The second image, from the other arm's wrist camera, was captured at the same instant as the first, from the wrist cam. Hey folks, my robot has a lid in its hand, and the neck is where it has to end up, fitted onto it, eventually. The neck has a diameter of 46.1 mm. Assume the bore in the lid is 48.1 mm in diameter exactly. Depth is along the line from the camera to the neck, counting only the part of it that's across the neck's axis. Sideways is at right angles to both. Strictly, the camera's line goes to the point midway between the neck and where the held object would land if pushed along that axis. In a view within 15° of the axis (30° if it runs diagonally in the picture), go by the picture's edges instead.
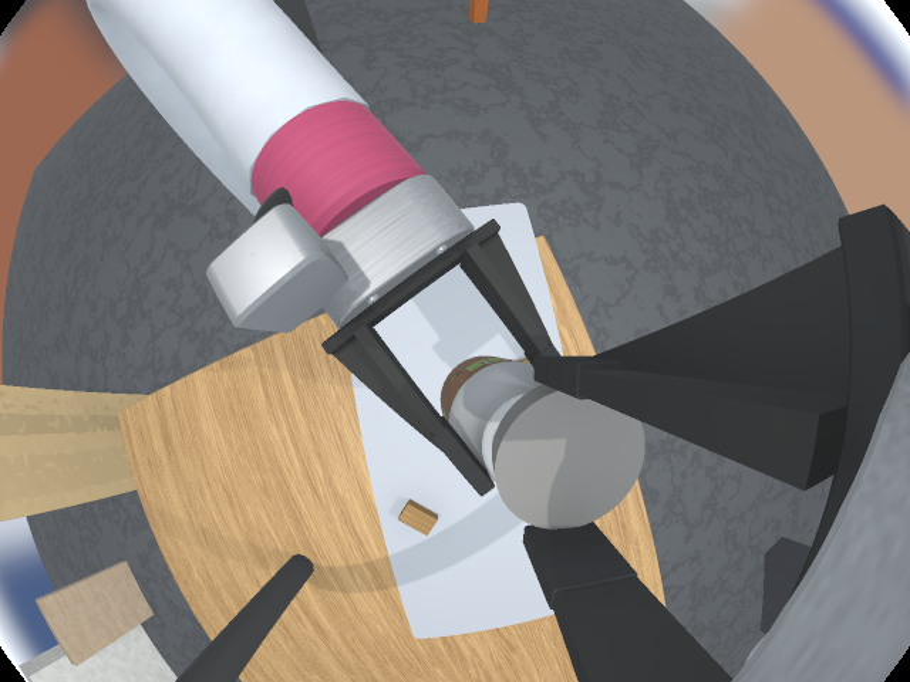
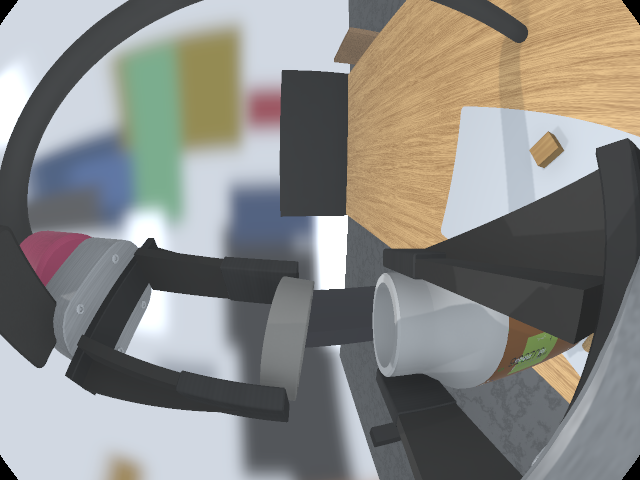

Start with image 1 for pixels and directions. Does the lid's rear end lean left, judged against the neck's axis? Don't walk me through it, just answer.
yes
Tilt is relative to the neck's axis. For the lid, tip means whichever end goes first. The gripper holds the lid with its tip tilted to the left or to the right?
The tip is tilted to the right.
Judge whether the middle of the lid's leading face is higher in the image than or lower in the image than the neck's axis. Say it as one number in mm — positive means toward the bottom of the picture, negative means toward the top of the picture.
-7.4
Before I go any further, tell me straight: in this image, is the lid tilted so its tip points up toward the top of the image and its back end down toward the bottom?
Yes
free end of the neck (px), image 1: [533, 443]
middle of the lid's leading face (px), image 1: [564, 449]
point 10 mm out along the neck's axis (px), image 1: [541, 450]
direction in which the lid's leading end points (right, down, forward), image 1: [0.02, -0.09, 1.00]
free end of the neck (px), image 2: [382, 325]
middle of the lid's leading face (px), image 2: [305, 341]
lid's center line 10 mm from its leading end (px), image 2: [281, 337]
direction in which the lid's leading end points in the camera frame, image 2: [0.99, 0.15, -0.02]
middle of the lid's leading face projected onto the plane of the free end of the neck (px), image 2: [385, 339]
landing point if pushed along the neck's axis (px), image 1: [534, 427]
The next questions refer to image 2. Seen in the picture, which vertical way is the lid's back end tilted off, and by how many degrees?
Up, 8.0°
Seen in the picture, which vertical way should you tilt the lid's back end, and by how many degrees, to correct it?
Down, 8.0°
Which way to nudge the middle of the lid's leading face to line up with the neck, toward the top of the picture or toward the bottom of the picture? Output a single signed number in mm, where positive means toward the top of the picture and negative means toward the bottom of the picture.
6.3
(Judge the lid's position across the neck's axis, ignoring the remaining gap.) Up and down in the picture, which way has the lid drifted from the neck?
Down
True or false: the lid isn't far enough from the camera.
True
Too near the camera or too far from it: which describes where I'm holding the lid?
Too near the camera.
